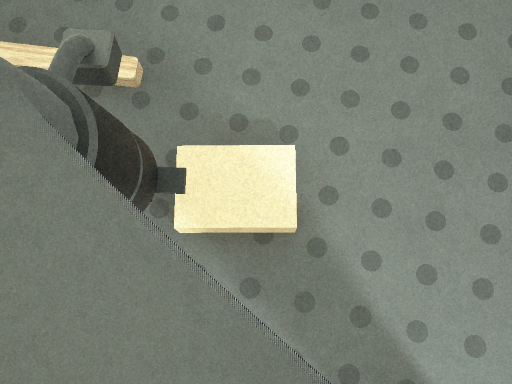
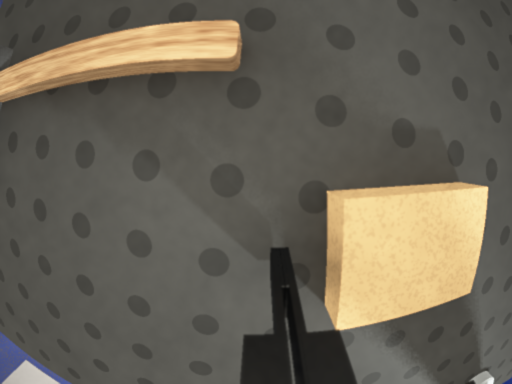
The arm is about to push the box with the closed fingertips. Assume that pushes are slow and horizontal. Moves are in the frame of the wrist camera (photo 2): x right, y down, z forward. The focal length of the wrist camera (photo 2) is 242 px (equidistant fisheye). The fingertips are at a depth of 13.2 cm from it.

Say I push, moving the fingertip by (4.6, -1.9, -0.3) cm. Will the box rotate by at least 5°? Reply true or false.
true

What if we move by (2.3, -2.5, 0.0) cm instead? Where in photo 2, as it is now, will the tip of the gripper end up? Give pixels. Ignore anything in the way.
(319, 217)
